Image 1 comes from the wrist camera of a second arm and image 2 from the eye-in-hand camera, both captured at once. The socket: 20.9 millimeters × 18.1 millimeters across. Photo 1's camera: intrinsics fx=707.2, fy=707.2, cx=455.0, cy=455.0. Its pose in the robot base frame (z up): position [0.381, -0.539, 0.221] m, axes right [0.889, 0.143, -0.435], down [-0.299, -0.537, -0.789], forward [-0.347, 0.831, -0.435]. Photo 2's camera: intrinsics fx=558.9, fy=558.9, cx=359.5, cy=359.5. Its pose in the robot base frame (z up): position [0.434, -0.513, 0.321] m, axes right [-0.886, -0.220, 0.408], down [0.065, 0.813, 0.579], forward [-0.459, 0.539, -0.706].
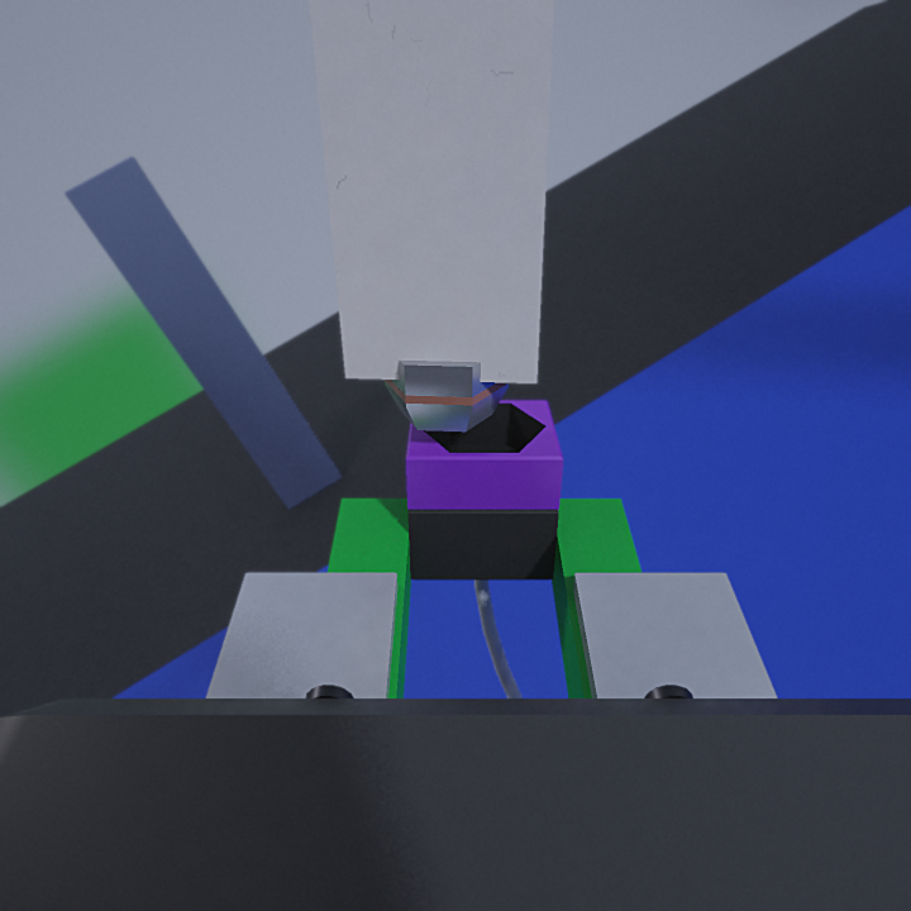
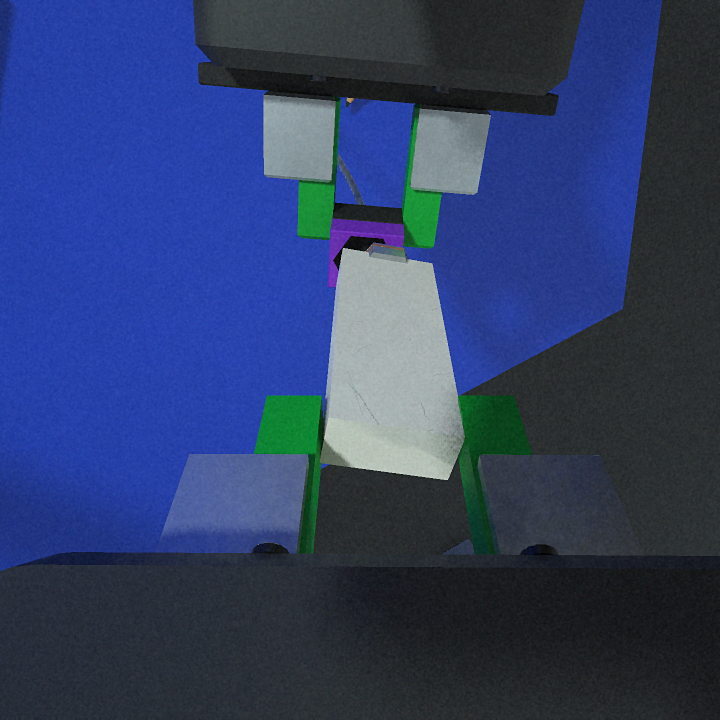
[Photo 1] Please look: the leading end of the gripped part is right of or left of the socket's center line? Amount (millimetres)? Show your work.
Tip at (446, 412), socket at (482, 426)
Gap along the axis ≈ 3.6 mm
Pushed straight in, it lands at (446, 433)
Its miss has a component of 35.7 px left
Scale that way ≈ 6.21 px/mm
Offset = 35.7 / 6.21 = 5.7 mm
Answer: left, 5.7 mm
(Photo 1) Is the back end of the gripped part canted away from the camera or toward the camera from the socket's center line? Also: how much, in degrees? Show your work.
If it were straight, the gripped part would be seen about 64° from end-on
It's seen about 64° from end-on
Its back end leans 64 - 64 = 0°
Answer: 0 degrees
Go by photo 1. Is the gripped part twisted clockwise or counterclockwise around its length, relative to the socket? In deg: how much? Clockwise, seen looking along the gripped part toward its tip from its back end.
clockwise, 6 degrees
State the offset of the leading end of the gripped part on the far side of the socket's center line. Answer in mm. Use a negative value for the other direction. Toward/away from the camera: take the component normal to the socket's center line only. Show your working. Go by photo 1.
Photo 1: tip at (446, 412), socket at (482, 426)
Photo 2: tip at (383, 262), socket at (364, 262)
Let g be the gap along the axis, d the offset away from photo 1's camera, and s the offset to the right in photo 1
s ≈ -5.8 mm
In photo 1 it looks 2.0 mm out along the axis: 0.89 g + 0.45 d + 0.01 s = 2.0
In photo 2 it looks -0.4 mm out along the axis: 0.46 g + 0.89 d - 0.05 s = -0.4
Solving: g = 3.7 mm, d = -2.7 mm
Answer: -2.7
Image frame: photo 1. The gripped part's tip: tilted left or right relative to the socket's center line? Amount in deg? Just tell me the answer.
right, 1 degree
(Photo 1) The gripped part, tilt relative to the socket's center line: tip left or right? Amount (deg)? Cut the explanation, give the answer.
right, 1 degree
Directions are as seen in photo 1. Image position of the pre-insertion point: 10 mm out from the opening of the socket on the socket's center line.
(483, 368)
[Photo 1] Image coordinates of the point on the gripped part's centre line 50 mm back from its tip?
(438, 44)
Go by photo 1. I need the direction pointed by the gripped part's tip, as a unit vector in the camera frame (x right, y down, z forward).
[0.01, 0.87, 0.49]
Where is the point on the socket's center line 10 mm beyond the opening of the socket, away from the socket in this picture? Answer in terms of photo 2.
(363, 277)
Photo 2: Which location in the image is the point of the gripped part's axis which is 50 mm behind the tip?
(386, 355)
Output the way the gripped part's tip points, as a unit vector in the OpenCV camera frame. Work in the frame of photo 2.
[0.01, -0.60, 0.80]
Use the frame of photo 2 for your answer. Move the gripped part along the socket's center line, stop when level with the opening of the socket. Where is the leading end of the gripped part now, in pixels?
(383, 257)
